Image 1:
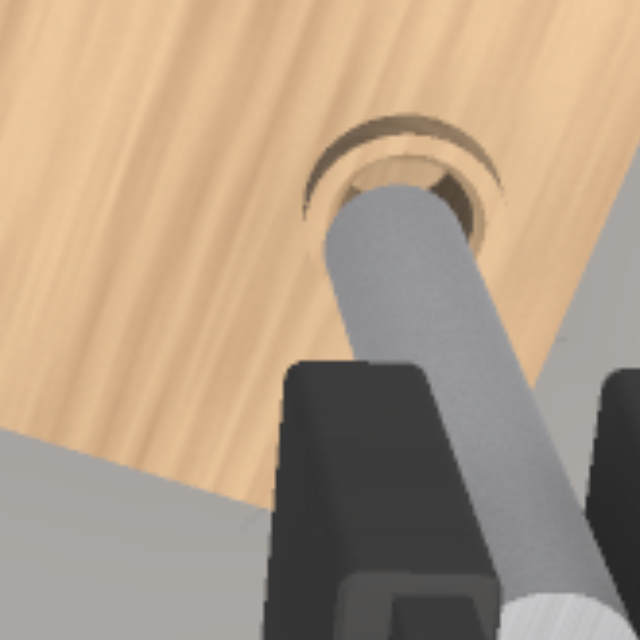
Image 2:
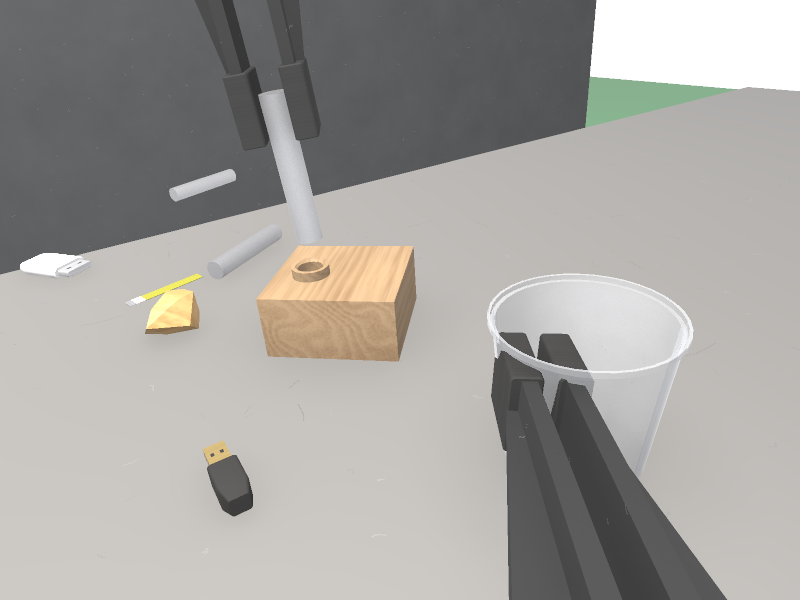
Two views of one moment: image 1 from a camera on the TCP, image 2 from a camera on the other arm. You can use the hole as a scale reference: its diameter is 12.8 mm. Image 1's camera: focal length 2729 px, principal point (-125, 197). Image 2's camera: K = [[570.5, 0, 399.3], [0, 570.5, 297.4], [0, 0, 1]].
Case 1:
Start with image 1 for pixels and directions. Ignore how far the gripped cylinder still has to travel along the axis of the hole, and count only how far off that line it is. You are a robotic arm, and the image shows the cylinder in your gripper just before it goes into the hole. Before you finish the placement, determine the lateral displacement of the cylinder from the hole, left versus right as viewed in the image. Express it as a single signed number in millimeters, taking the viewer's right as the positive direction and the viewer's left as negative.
-1.3 mm
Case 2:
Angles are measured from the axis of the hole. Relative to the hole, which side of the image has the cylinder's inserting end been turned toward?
Left
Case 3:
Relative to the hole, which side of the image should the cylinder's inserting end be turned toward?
Right
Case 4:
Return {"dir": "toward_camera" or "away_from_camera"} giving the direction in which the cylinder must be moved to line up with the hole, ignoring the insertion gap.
{"dir": "away_from_camera"}
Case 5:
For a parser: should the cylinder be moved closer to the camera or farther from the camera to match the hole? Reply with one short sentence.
It should be moved farther from the camera.
